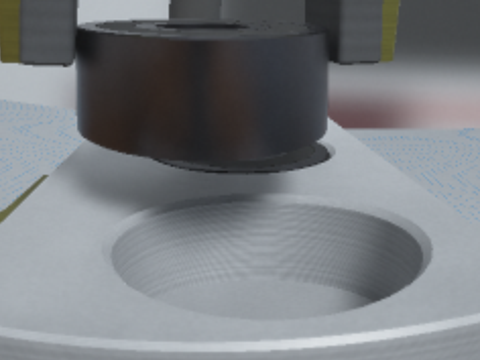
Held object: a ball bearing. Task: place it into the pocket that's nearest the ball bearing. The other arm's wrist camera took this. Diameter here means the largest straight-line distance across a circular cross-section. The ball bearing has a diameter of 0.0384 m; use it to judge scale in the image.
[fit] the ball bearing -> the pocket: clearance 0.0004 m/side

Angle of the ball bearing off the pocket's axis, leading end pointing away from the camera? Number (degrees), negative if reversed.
3

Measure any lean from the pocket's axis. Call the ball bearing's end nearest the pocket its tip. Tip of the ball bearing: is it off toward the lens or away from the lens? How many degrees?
Away from the lens, 3°

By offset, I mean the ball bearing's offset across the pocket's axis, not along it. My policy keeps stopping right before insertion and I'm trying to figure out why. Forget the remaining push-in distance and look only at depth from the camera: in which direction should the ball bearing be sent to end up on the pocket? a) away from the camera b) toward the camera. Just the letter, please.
b

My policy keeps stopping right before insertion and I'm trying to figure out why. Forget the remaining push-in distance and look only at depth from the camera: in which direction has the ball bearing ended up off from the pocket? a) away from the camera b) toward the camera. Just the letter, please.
a
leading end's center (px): (202, 124)
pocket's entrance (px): (267, 240)
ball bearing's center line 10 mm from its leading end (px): (202, 61)
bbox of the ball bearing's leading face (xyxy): [77, 100, 326, 161]
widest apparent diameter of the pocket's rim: 313 px
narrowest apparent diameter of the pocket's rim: 119 px
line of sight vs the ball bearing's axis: 76°
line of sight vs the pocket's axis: 68°
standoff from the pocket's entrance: 12.1 mm
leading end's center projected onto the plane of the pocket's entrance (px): (202, 197)
